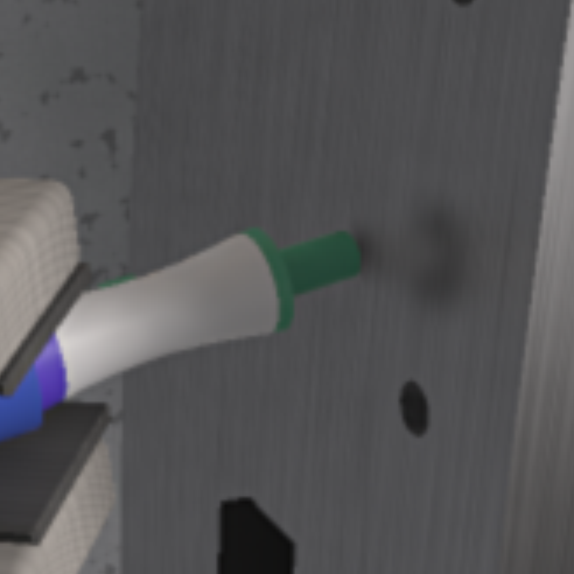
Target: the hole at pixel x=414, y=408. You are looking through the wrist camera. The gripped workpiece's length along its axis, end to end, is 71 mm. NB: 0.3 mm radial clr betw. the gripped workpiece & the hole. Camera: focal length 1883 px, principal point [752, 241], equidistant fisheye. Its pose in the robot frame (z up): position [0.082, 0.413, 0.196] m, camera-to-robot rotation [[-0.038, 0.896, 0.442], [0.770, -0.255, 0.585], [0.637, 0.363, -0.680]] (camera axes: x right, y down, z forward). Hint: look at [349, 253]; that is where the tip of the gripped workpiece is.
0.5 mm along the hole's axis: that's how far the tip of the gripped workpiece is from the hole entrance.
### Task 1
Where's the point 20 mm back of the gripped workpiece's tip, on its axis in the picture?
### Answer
[118, 327]
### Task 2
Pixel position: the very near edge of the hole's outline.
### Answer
[428, 407]
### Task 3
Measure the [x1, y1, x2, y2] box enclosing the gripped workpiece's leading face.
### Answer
[337, 229, 361, 276]
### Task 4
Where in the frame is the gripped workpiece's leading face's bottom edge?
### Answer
[356, 276]
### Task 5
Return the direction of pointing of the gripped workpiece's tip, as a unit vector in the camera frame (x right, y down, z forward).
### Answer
[0.75, -0.27, 0.61]
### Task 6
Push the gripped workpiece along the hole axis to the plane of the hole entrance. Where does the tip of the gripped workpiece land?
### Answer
[354, 252]
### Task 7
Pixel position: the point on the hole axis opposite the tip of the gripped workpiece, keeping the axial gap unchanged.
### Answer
[409, 409]
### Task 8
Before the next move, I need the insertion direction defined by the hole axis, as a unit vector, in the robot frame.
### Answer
[0.16, 0.99, 0.00]
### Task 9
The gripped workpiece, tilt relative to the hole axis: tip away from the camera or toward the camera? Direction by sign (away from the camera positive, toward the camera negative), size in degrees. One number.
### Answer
-2.7
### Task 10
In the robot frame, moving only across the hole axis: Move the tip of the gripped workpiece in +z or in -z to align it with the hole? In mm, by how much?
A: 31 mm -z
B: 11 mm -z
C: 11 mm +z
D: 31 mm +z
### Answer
C
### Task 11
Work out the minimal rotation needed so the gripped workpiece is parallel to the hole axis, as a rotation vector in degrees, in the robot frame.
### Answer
[2, 0, -9]
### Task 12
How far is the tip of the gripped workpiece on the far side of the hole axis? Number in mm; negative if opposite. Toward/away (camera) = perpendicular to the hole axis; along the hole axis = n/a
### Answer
6
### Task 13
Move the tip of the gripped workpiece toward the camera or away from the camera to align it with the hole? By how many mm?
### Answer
Toward, 6 mm
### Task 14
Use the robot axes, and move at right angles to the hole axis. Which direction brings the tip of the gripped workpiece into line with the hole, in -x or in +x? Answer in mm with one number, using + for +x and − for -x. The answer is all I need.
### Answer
8
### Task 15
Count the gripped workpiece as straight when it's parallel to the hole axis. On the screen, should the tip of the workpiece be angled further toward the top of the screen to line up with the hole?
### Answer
No
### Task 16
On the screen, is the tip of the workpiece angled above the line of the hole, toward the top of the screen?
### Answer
Yes
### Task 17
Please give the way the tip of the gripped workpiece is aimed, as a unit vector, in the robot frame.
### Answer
[0.00, 1.00, -0.03]
